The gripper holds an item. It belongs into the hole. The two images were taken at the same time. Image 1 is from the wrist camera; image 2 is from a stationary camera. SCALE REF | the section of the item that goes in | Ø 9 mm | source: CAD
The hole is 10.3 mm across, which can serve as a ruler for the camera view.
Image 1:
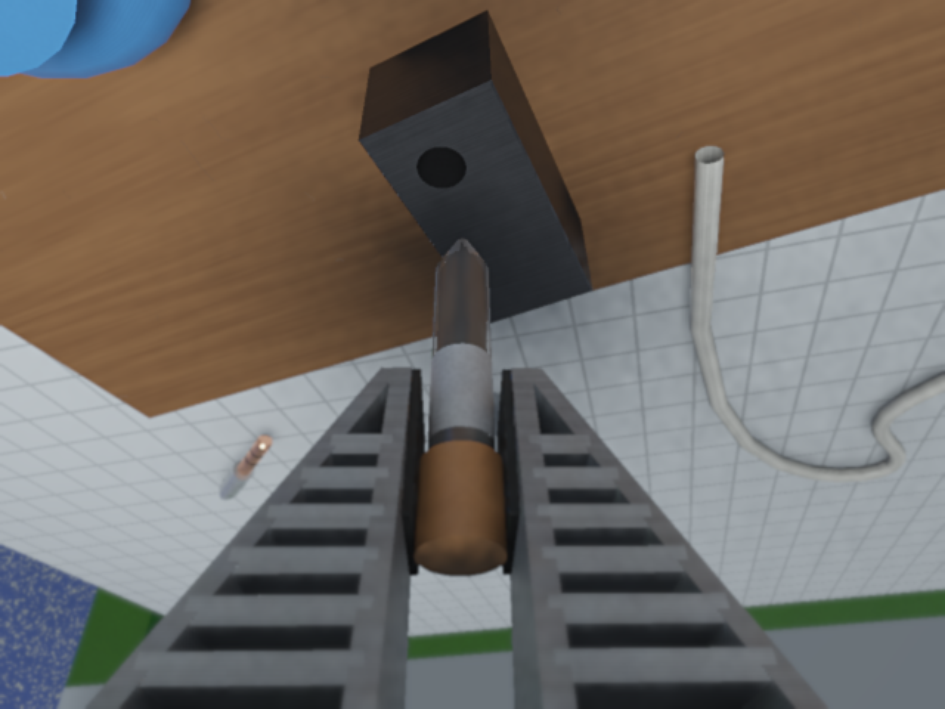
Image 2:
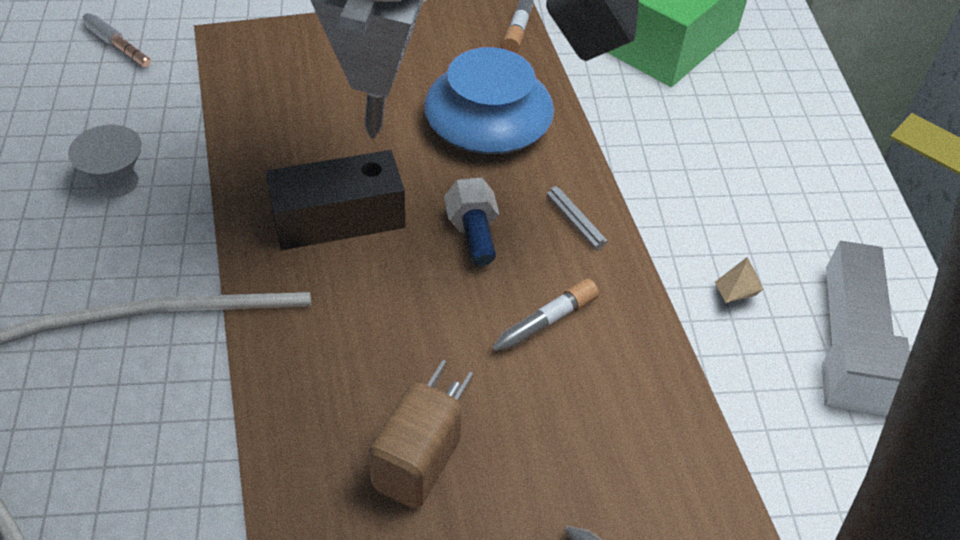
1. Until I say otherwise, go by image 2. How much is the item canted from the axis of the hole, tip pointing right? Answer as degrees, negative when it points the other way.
-5
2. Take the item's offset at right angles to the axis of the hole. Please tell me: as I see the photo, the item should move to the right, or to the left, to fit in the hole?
To the left
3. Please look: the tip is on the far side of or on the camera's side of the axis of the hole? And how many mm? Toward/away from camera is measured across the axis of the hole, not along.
camera's side, 4.8 mm
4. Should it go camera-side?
No.
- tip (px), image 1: (462, 243)
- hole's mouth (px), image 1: (441, 168)
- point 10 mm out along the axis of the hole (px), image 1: (440, 199)
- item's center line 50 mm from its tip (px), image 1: (461, 485)
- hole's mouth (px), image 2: (371, 169)
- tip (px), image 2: (372, 138)
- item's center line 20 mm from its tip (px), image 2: (375, 106)
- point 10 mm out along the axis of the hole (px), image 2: (370, 154)
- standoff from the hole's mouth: 25.3 mm
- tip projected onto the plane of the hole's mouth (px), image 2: (374, 176)
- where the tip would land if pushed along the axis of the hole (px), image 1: (462, 157)
